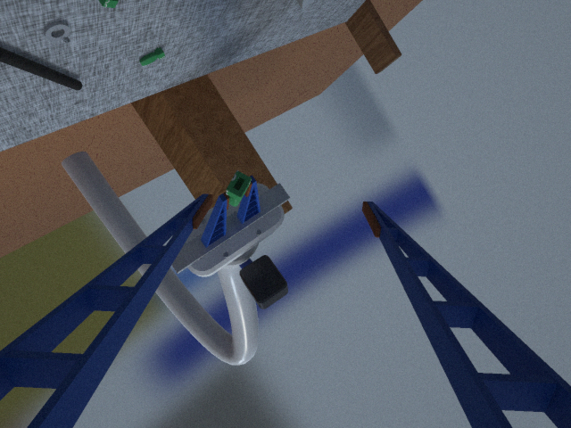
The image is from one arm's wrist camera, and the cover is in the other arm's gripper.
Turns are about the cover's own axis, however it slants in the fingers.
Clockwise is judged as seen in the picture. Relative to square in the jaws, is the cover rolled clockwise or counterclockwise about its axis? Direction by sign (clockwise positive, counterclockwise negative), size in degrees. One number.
-28

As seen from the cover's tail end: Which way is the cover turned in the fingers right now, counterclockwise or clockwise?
clockwise

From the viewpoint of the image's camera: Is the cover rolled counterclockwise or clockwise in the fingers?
counterclockwise

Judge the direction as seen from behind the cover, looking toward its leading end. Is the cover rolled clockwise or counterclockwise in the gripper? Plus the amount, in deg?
28 degrees clockwise
